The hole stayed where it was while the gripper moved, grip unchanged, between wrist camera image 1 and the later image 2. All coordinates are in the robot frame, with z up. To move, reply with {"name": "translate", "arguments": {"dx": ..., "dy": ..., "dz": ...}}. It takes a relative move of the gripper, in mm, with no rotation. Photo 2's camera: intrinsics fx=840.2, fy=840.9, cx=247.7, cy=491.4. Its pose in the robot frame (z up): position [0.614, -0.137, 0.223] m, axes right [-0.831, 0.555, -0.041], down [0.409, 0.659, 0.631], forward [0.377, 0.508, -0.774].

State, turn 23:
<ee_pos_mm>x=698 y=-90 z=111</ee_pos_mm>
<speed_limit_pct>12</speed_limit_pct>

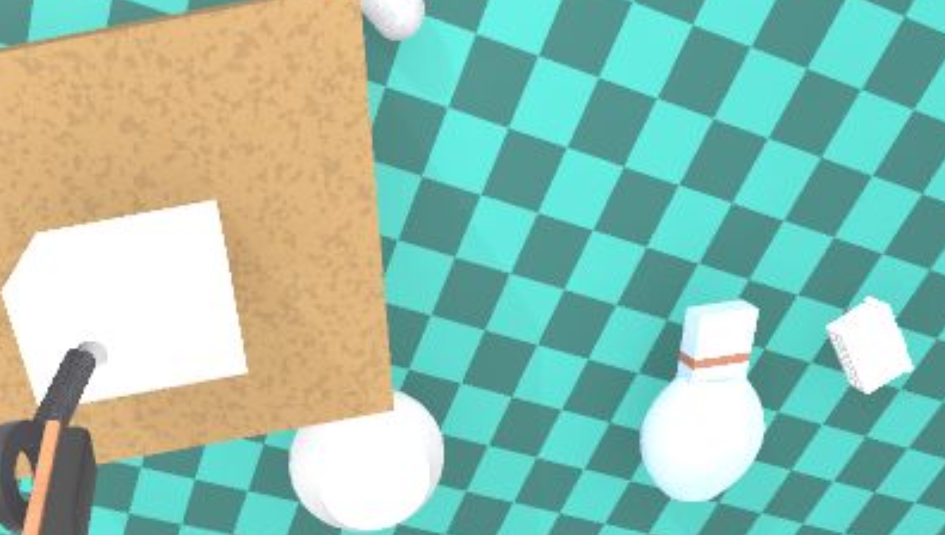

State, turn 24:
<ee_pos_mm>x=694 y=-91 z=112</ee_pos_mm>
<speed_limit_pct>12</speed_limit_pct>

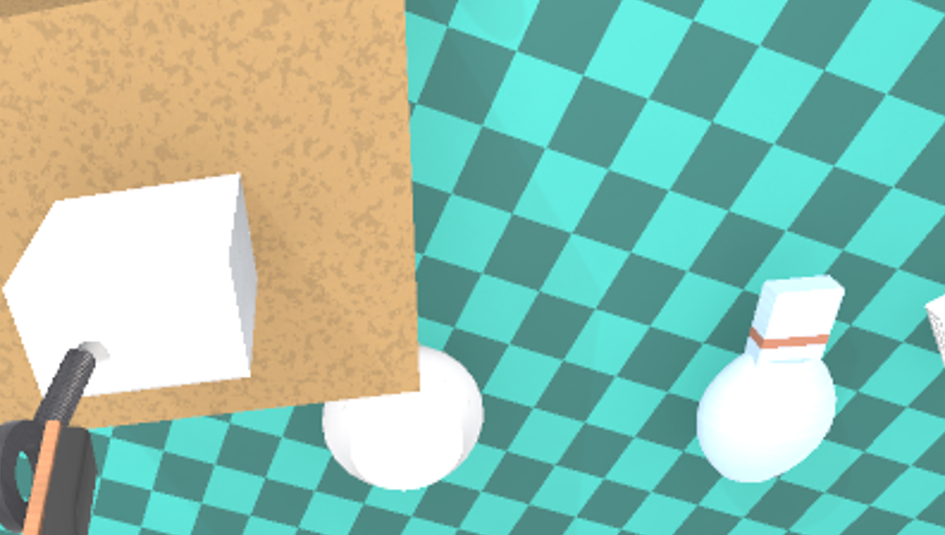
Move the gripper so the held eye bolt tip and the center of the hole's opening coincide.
{"name": "translate", "arguments": {"dx": -1, "dy": 1, "dz": -2}}

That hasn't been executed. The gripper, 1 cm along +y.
{"name": "translate", "arguments": {"dx": 0, "dy": 10, "dz": 0}}

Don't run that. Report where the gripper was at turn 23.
x=698 y=-90 z=111
